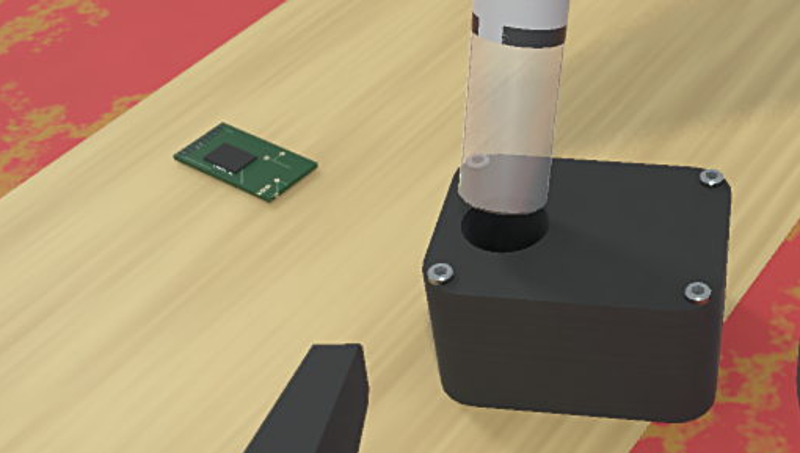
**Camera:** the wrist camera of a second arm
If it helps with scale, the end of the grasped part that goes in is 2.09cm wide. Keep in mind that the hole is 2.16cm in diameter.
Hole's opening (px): [505, 223]
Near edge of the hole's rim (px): [508, 252]
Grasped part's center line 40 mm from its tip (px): [518, 31]
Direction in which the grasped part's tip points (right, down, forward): [-0.14, 0.86, 0.49]
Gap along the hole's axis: 8 mm
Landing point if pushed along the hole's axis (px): [505, 226]
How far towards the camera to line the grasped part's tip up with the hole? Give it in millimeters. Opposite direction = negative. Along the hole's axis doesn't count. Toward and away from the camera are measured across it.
-1
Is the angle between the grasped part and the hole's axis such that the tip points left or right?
Left
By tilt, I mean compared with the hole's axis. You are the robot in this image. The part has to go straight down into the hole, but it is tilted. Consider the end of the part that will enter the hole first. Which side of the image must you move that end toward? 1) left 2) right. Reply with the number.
2
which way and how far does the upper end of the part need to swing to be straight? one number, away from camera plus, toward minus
-15°
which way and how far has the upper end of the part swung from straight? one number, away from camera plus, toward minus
+15°
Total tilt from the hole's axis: 18°
